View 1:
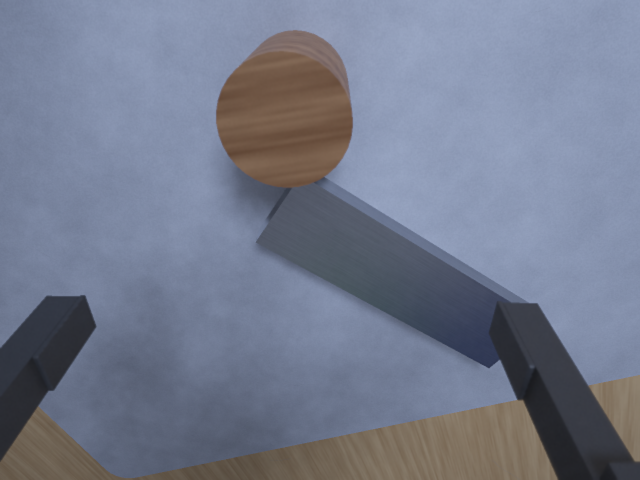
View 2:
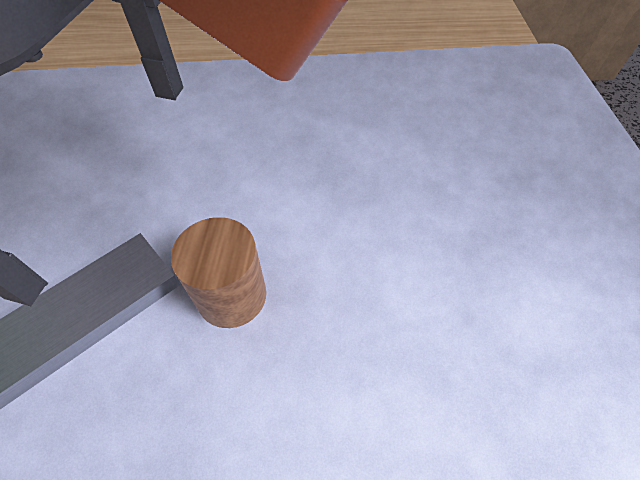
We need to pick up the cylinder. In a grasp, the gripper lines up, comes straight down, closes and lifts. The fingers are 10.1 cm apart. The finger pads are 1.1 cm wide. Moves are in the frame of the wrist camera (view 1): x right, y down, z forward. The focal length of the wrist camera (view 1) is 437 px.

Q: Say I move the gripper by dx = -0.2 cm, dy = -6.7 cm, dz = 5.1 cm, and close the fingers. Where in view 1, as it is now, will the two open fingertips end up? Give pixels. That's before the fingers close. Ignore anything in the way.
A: [156, 108] and [430, 110]

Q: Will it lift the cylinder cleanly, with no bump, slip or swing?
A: Yes.

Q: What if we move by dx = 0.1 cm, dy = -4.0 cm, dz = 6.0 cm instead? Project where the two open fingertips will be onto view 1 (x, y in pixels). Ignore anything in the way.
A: [175, 184] and [434, 186]

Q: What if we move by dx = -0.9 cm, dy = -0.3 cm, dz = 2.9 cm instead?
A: [111, 285] and [427, 290]
